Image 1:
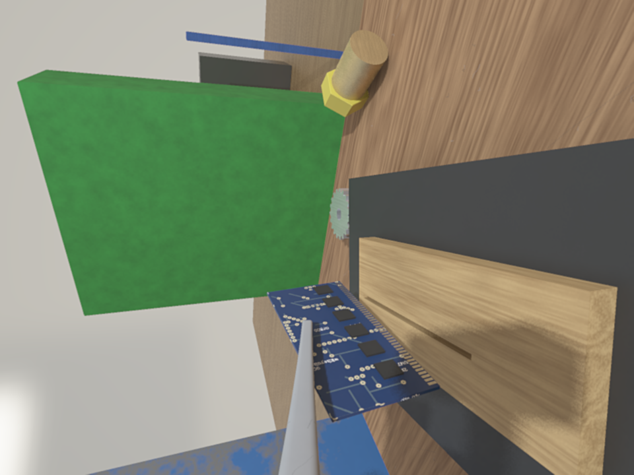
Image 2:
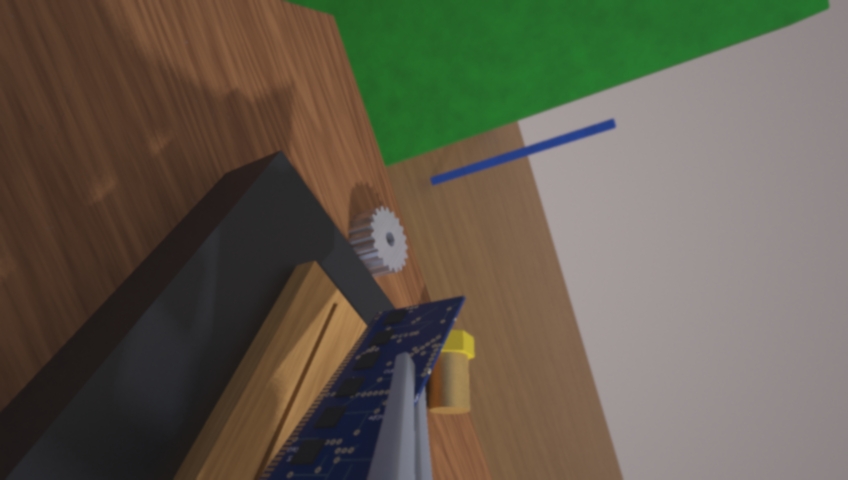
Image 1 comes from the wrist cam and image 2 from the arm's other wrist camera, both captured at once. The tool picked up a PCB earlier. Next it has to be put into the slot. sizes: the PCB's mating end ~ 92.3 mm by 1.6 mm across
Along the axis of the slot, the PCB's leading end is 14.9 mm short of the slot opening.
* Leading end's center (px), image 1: (378, 322)
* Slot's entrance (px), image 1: (404, 319)
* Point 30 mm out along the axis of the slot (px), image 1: (351, 326)
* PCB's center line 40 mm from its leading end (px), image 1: (303, 338)
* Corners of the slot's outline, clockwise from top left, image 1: (364, 294), (468, 352), (468, 359), (364, 298)
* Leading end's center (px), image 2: (326, 385)
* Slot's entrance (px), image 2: (297, 389)
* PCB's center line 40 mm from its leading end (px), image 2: (414, 375)
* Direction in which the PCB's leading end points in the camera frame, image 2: [-0.85, 0.23, 0.48]
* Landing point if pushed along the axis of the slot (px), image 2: (297, 389)
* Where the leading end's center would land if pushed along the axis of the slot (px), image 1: (404, 318)
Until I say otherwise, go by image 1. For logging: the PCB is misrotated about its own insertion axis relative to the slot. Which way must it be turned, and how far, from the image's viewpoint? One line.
counterclockwise 14 degrees
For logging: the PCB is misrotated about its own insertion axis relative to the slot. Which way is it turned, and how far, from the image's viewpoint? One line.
clockwise 14 degrees
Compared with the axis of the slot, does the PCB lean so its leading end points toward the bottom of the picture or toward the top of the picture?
Up
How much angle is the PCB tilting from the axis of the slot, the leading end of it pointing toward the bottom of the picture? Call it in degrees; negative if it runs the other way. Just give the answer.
-3
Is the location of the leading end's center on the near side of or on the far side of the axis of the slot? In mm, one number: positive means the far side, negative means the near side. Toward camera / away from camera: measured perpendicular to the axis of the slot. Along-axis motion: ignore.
0.1
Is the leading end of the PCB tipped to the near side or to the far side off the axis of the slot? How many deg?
Far side, 1°
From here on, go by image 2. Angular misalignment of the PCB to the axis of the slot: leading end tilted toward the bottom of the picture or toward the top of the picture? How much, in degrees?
0°
